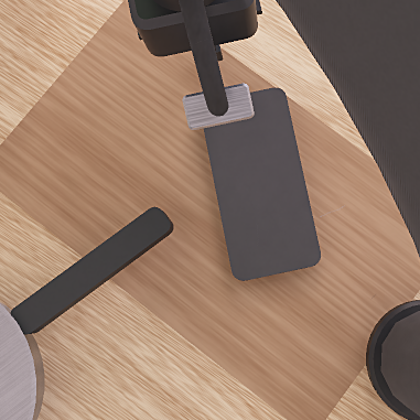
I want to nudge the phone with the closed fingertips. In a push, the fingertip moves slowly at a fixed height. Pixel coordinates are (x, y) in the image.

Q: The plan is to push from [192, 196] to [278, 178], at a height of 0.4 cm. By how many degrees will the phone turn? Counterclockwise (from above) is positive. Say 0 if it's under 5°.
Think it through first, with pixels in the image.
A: In the image, it goes mostly right.
The center of mass is at [259, 182].
The push's line passes through the center of mass.
Pushing right, through the center of mass, slides it with almost no turn.
Answer: 0
